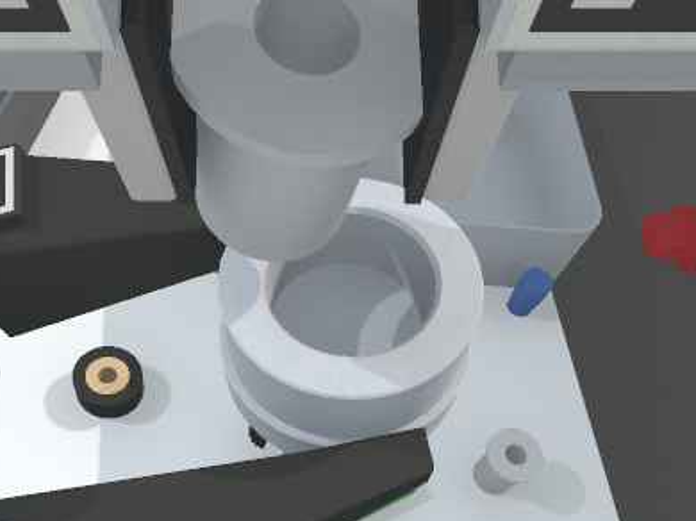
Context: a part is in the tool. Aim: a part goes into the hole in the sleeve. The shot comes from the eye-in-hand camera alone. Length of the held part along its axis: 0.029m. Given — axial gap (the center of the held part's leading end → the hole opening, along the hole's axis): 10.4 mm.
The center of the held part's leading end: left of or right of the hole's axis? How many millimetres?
12 mm left
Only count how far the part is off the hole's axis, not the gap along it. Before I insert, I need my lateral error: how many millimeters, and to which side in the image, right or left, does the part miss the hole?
12 mm, left
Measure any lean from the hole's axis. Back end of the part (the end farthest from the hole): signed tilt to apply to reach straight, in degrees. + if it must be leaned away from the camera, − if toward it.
9.1°
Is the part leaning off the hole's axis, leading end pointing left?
Yes
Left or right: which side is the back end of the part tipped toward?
Right
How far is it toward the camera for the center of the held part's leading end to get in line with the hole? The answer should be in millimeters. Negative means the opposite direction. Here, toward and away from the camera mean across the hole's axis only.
7
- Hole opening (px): (350, 278)
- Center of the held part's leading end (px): (271, 192)
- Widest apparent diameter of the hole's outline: 172 px
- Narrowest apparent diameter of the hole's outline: 142 px
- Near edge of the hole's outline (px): (351, 353)
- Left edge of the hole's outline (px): (263, 277)
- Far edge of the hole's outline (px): (349, 210)
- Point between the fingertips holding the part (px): (299, 126)
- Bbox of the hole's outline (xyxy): [263, 210, 436, 353]
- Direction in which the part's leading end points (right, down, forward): [-0.17, 0.24, 0.96]
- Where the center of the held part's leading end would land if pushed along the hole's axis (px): (274, 239)
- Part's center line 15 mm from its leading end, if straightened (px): (265, 105)
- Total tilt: 13.7°
